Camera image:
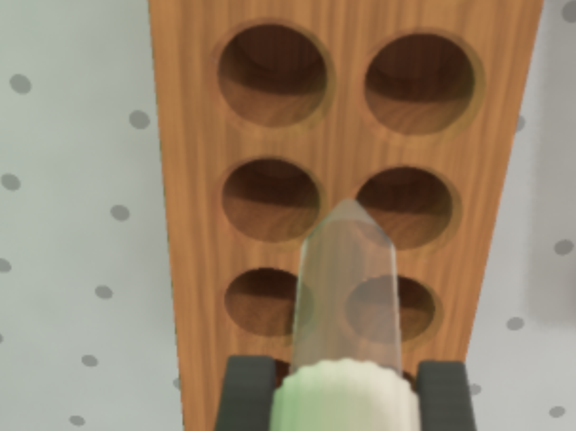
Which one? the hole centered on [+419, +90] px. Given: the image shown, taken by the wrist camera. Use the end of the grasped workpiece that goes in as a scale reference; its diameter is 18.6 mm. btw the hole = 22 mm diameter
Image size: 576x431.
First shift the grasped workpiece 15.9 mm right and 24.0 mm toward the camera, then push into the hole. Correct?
Not yet. Swing the grasped workpiece's rear end 3° toward the camera, pivoting on its tip. Then make that move, and guide it straight in.
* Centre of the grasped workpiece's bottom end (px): (348, 207)
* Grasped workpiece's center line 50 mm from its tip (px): (345, 385)
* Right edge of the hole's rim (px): (476, 86)
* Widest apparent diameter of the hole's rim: 113 px
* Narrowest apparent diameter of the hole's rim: 102 px
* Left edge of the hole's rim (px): (363, 95)
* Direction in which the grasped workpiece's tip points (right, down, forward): [0.04, -0.63, 0.77]
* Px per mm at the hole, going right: 5.1
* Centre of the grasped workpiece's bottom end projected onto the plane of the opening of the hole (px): (348, 199)
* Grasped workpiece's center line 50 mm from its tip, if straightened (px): (346, 374)
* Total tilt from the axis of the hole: 3°
